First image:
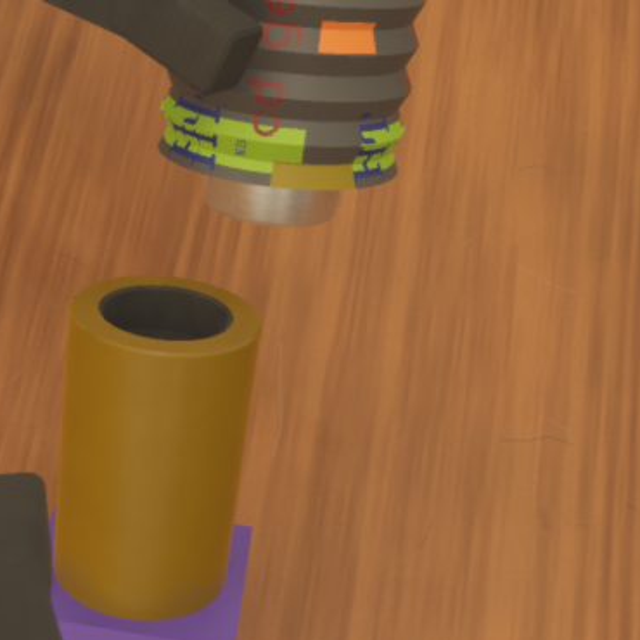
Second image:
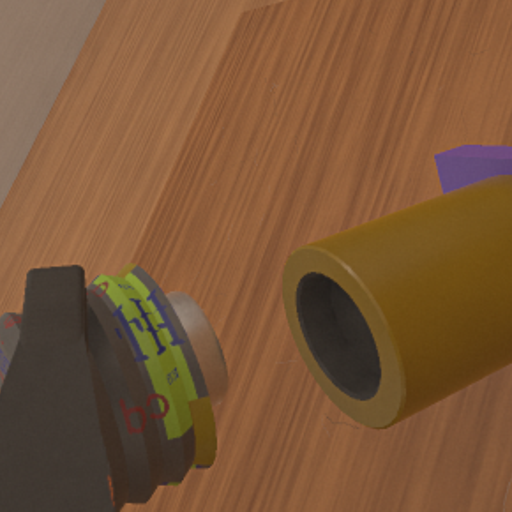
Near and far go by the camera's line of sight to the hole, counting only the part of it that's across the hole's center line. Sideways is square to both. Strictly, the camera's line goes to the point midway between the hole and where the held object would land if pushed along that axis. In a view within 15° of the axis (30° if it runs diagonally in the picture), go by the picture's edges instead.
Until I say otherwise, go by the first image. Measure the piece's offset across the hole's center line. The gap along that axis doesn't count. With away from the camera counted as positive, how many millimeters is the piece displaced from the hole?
-2 mm
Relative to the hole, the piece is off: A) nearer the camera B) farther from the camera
A
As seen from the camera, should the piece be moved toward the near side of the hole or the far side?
far
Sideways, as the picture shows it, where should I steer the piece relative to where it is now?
Further left
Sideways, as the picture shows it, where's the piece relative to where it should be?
Too far right
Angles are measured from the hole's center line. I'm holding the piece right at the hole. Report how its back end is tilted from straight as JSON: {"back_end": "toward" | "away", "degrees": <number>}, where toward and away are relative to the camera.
{"back_end": "away", "degrees": 2.6}
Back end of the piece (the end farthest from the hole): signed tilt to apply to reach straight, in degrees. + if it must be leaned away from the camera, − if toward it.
-2.6°
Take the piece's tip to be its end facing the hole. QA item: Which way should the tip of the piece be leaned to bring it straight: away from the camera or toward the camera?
The tip should be leaned 2.6° away from the camera.
